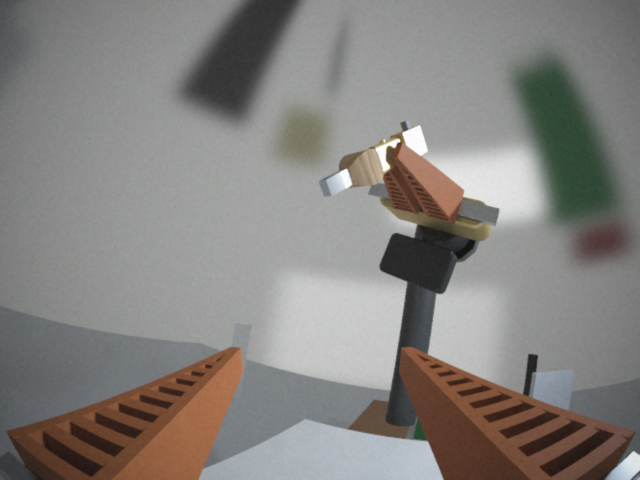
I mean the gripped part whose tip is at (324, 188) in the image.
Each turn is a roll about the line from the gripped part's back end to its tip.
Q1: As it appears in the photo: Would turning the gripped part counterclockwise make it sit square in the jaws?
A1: No
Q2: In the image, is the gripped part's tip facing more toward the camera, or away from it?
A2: Toward
